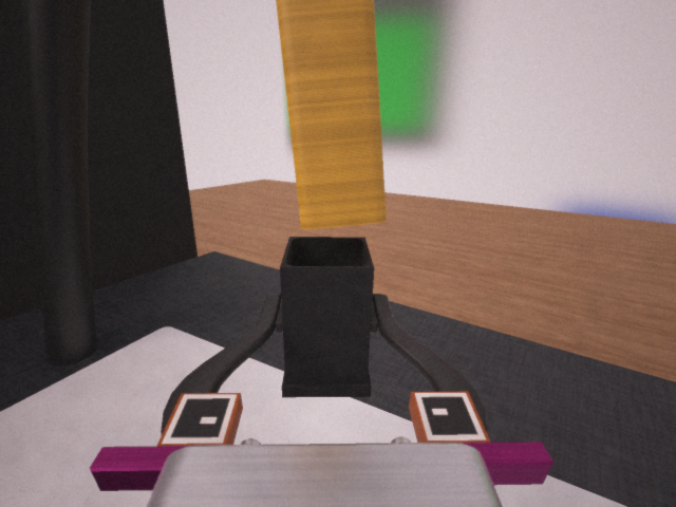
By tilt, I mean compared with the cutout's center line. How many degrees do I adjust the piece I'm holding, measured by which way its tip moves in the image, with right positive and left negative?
-5.9°
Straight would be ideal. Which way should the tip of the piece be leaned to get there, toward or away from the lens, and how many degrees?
Away from the lens, 9.5°
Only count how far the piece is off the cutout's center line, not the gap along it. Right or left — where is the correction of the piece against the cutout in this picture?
Left
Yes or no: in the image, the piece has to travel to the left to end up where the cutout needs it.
Yes
